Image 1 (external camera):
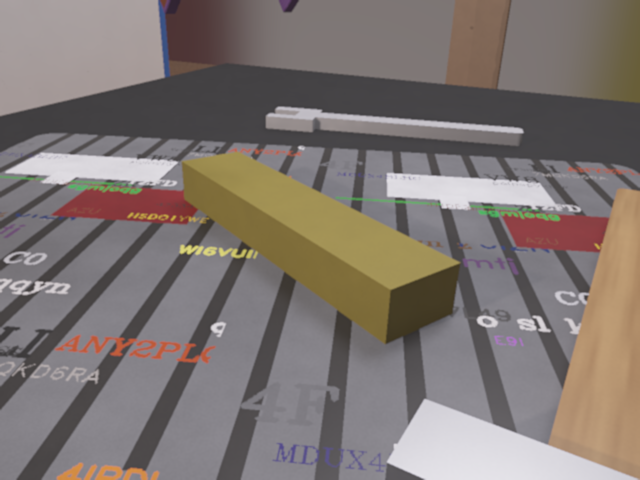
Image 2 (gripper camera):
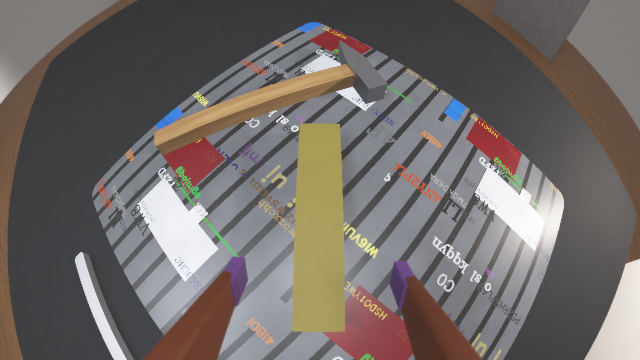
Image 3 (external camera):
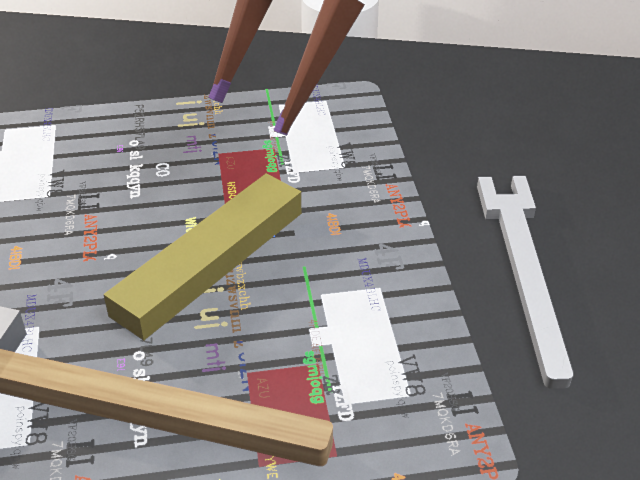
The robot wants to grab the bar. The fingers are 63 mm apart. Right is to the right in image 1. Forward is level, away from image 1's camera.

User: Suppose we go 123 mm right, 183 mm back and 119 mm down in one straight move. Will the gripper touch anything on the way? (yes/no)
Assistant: yes
